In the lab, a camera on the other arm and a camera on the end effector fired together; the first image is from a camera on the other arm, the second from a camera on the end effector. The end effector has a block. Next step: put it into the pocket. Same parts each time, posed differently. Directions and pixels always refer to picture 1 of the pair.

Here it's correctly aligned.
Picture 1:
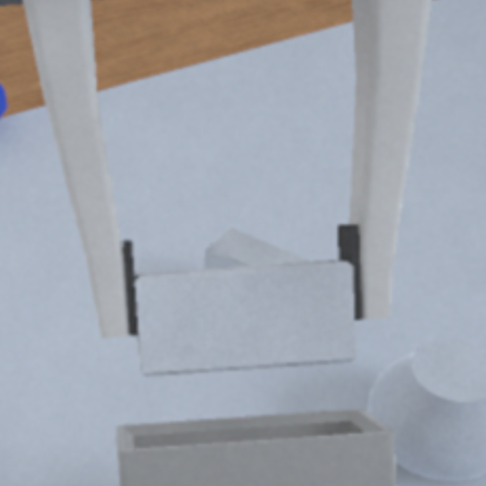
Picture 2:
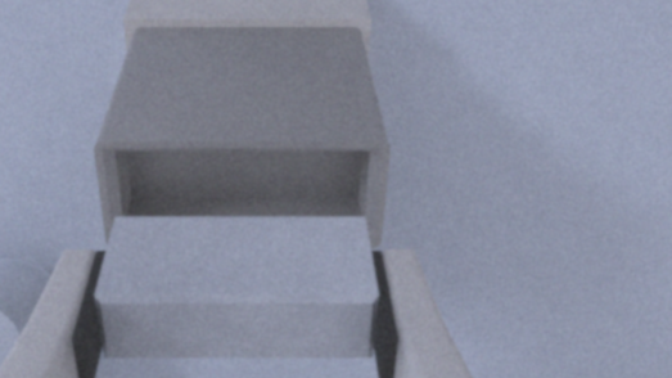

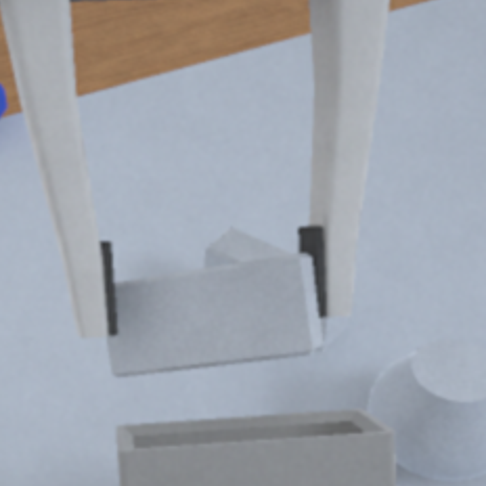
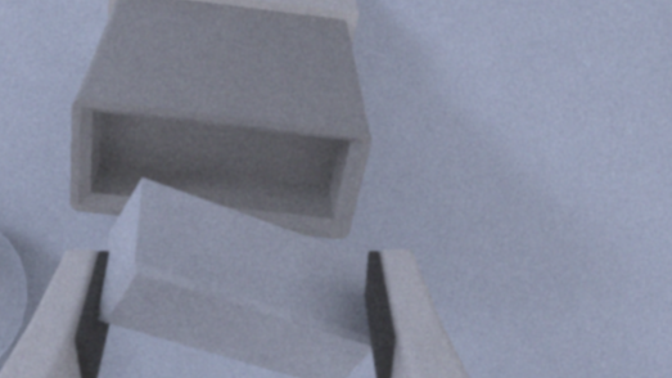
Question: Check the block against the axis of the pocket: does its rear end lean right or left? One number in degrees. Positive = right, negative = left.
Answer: -5
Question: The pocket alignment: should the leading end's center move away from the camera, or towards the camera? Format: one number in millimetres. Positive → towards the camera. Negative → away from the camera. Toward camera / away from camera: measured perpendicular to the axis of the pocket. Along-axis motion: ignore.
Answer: 3.8
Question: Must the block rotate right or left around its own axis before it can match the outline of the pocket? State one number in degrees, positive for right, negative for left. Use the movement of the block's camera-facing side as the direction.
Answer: 21
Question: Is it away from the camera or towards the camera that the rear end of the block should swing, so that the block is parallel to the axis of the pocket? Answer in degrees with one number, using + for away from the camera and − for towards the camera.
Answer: -4
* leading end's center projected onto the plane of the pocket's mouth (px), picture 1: (220, 426)

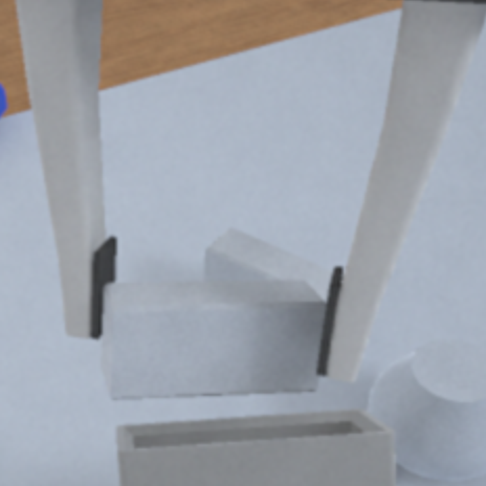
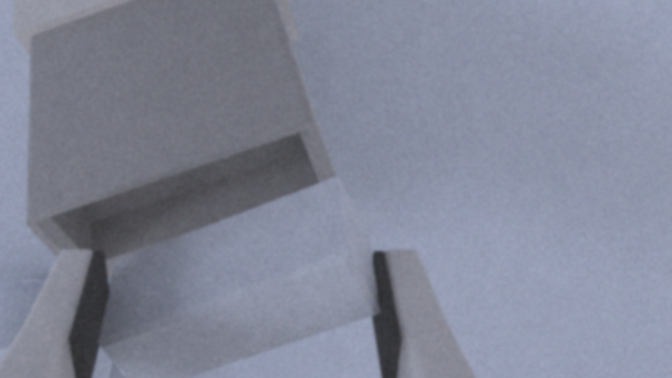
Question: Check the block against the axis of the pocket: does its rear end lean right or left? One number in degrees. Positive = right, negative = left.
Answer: 8
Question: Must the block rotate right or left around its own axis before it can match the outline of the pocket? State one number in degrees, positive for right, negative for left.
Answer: -8
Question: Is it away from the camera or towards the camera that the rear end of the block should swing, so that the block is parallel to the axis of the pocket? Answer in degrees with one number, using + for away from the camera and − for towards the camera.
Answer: 18
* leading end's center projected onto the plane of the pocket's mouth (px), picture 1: (209, 431)

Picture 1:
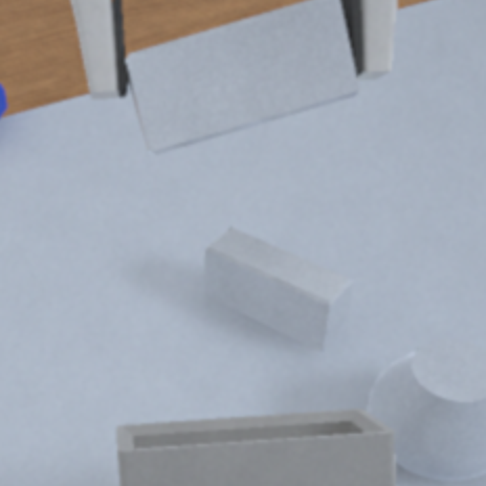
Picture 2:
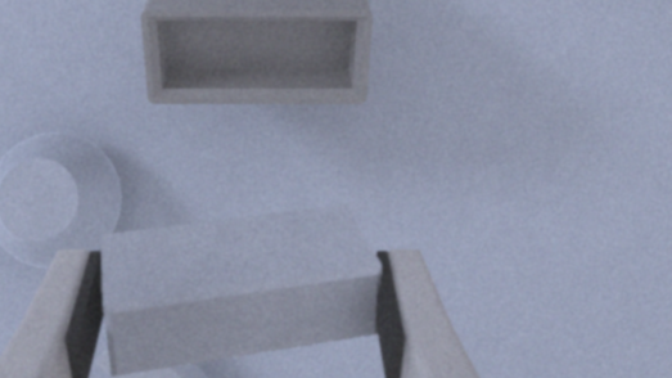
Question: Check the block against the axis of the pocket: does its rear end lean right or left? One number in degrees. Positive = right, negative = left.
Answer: -11
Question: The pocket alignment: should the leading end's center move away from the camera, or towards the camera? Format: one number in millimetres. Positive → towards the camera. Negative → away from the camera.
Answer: 6.4
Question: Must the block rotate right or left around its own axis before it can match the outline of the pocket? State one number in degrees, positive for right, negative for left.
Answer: 0
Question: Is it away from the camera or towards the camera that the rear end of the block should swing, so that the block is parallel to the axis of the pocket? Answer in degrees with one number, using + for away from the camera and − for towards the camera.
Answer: 8
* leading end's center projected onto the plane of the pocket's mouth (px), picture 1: (265, 421)
